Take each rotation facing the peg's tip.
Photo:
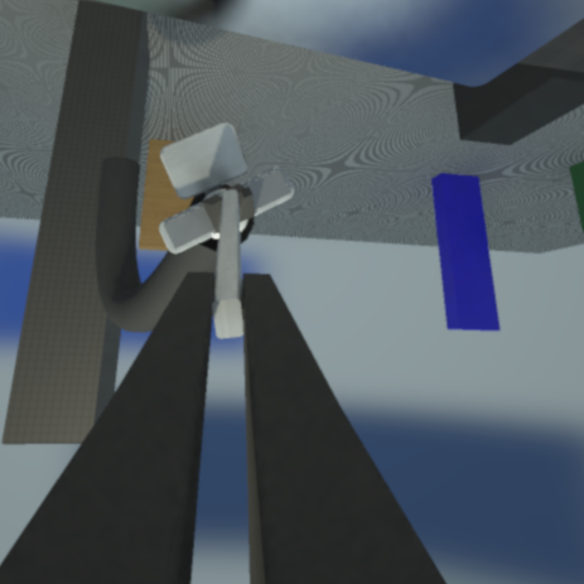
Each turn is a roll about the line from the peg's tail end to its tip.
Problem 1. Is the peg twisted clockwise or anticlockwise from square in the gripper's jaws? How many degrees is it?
8° clockwise
